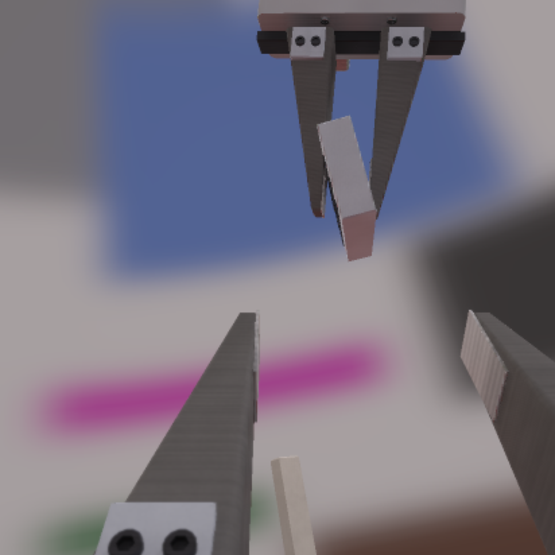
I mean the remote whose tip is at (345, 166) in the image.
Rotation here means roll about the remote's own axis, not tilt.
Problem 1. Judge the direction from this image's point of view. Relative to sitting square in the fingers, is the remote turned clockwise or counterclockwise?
Counterclockwise
